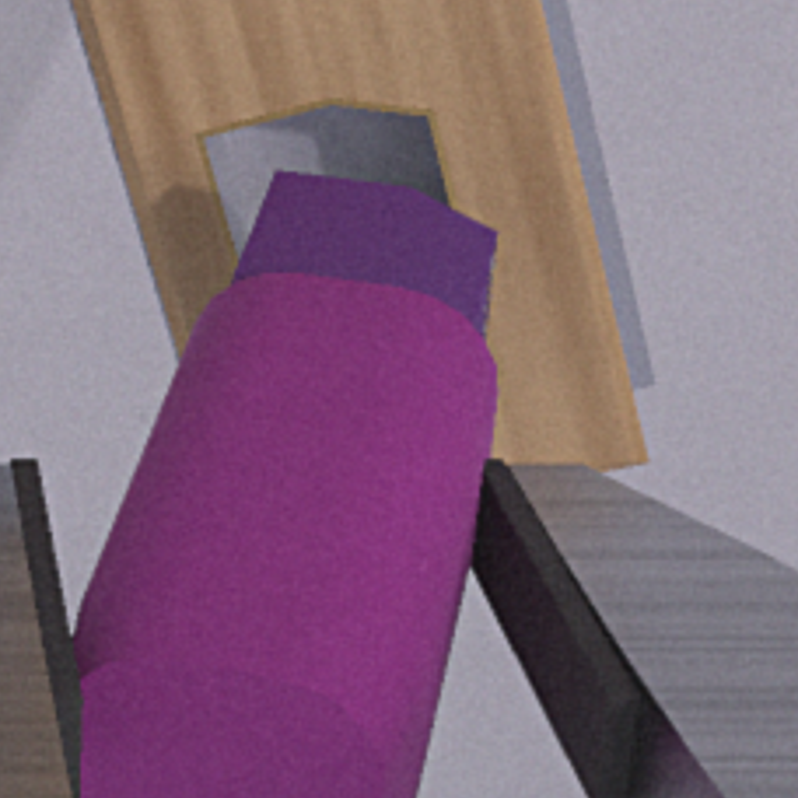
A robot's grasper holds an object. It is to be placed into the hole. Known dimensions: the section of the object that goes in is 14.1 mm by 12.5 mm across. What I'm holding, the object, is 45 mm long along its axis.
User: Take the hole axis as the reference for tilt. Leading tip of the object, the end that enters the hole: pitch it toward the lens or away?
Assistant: Away
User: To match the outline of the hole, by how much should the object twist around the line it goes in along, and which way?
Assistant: Anticlockwise, 18°.
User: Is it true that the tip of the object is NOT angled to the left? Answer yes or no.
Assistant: yes
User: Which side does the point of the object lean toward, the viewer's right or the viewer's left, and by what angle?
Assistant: The viewer's right, 13°
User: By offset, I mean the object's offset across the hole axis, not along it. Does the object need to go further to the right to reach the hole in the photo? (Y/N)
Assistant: N
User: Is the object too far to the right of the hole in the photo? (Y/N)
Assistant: Y
